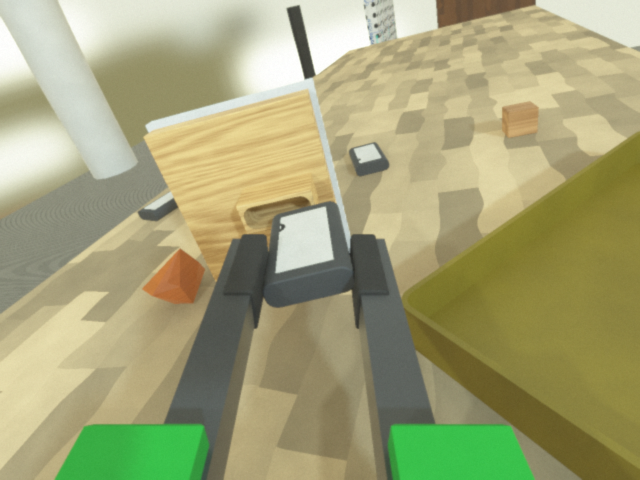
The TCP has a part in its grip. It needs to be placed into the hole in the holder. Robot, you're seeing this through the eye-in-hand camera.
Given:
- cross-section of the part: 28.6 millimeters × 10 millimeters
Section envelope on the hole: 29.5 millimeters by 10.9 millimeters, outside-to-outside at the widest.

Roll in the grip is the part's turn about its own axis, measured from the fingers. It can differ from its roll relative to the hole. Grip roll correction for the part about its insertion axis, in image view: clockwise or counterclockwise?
clockwise
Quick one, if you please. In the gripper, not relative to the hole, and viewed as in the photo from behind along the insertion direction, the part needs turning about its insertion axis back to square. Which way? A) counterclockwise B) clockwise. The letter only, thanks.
B
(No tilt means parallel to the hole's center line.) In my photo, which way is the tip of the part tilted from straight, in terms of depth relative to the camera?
Away from the camera
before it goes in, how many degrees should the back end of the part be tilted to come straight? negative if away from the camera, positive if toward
-3°
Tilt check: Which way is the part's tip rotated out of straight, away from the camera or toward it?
The tip is rotated 3° away from the camera.
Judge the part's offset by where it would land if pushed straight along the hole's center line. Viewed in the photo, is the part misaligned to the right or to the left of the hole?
Right
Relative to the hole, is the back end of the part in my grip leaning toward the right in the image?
Yes
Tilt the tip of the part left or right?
Right
